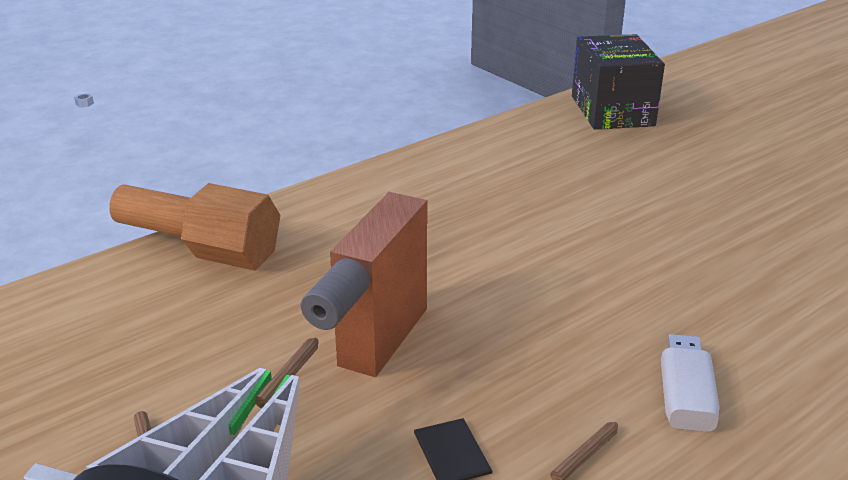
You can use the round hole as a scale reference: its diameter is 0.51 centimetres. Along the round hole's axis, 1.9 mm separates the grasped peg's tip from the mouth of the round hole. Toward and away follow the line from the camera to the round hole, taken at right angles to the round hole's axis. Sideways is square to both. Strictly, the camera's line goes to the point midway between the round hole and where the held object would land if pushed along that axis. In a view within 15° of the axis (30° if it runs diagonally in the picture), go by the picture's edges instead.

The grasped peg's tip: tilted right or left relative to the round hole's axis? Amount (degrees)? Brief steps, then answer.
Tip at (316, 339)
30 mm back along its center line: (270, 392)
If it were straight, that would be at (270, 392)
The difference has a component of 0.0 px left
At about 3.09 px/mm, that's 0.0 / 3.09 = 0.0 mm
Its tail end leans asin(0.0 / 30) = 0° that way
Answer: 0°

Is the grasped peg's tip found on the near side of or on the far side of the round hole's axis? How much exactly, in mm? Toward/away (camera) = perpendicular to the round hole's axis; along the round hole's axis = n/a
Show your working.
Tip at (316, 339), round hole at (318, 312)
Gap along the axis ≈ 1.9 mm
Pushed straight in, it lands at (318, 336)
Its miss has a component of 18.0 px to the far side
Scale that way ≈ 1.98 px/mm
Offset = 18.0 / 1.98 = 9.1 mm
Answer: 9.1 mm to the far side
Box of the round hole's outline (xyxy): [312, 306, 325, 318]
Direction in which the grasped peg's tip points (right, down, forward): [0.41, -0.49, 0.77]
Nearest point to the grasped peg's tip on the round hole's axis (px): (316, 315)
